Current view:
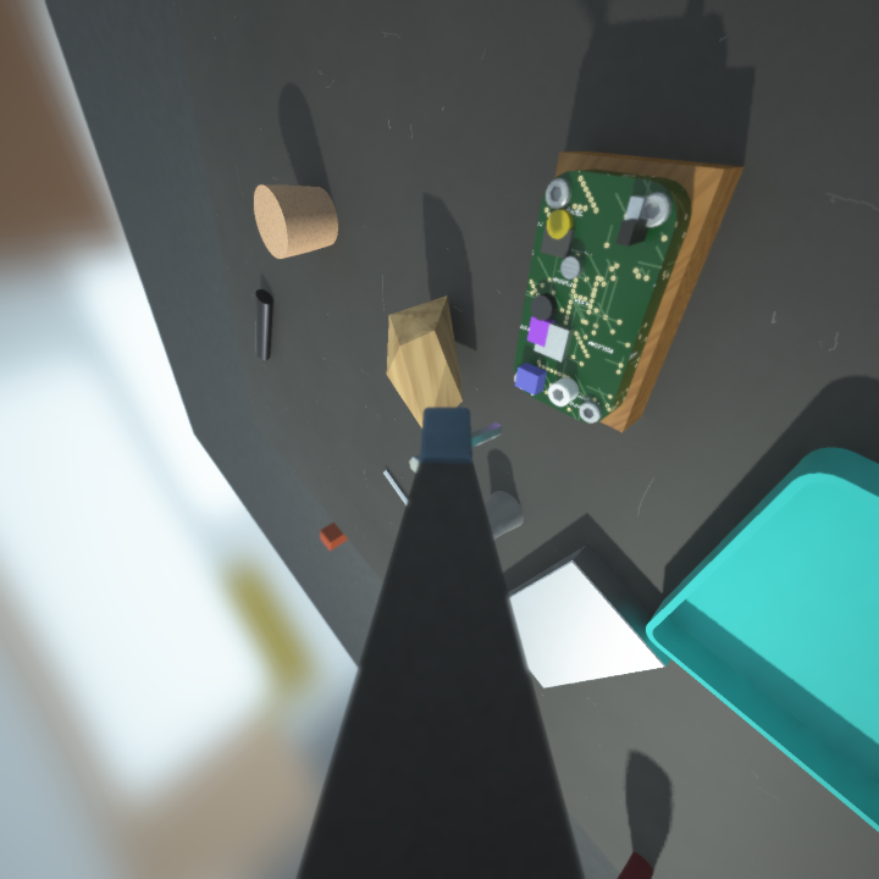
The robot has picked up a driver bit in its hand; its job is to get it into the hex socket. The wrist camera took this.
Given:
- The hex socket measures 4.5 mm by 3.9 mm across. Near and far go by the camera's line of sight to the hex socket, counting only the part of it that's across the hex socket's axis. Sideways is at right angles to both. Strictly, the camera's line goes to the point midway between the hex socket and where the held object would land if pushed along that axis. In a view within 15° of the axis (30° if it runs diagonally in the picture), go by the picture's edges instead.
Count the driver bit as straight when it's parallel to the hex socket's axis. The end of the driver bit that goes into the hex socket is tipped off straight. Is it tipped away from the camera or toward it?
away
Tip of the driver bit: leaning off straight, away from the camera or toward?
Away
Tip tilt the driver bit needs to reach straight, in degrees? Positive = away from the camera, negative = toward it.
-7°
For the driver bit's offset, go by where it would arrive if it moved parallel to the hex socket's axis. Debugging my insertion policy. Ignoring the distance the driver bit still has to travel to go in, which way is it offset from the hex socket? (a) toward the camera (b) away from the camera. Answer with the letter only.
a
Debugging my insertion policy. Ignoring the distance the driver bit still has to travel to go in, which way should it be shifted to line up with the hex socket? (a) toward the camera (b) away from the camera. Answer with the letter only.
b
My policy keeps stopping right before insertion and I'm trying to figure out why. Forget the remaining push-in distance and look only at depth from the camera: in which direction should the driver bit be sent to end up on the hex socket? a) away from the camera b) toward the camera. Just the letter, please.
a
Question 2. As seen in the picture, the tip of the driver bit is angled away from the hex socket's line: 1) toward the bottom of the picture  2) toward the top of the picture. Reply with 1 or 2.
1
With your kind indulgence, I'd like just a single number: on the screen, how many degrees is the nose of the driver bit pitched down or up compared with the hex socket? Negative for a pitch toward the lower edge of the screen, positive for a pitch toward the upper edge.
-5°
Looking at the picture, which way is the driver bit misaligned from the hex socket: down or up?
Up
